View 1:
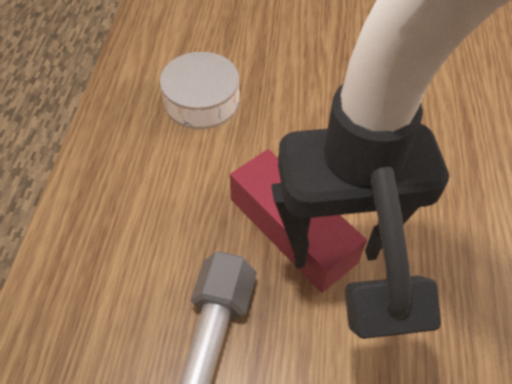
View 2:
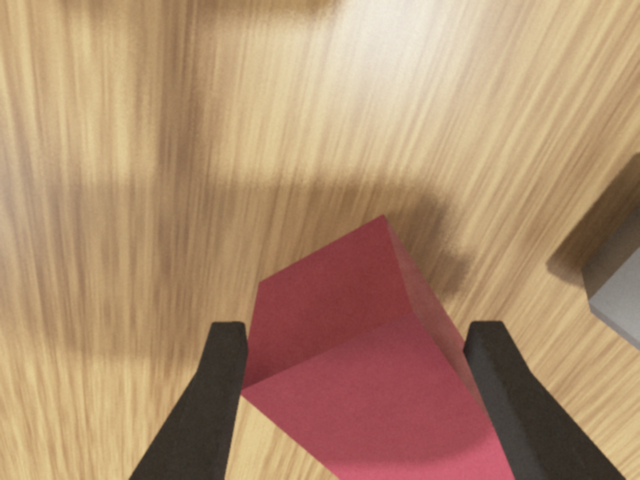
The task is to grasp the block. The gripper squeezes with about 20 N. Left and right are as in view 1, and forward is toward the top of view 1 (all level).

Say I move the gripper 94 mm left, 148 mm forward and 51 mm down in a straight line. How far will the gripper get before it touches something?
About 4 mm
